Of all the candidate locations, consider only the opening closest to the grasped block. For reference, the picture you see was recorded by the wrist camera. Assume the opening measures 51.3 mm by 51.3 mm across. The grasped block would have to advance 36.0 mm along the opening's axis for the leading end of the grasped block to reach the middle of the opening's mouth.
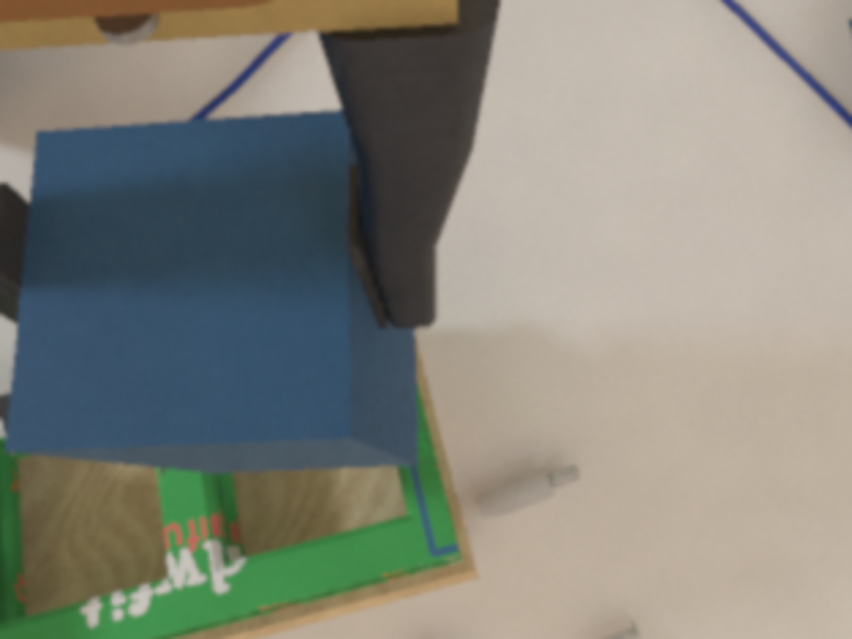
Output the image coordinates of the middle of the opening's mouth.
(297, 446)
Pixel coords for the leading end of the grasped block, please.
(314, 364)
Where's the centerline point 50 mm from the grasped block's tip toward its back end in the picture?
(250, 321)
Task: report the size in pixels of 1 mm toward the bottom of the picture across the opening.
3.6
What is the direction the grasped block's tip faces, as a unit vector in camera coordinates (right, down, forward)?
[0.09, 0.25, 0.96]
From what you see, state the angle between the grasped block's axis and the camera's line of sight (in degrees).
17 degrees
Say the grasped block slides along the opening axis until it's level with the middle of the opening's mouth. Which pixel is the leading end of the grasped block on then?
(340, 401)
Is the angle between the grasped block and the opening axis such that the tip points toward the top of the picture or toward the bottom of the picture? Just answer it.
Up
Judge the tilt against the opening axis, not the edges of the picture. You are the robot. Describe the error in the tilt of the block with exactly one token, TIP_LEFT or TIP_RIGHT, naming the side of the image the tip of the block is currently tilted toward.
TIP_RIGHT
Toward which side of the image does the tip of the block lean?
Right
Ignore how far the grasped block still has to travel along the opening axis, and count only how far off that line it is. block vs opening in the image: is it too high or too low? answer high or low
high
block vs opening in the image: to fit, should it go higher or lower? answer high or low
low
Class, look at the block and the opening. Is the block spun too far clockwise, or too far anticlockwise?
clockwise
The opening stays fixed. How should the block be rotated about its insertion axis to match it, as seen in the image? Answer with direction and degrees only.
counterclockwise 13 degrees
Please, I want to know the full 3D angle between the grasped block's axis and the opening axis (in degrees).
8 degrees
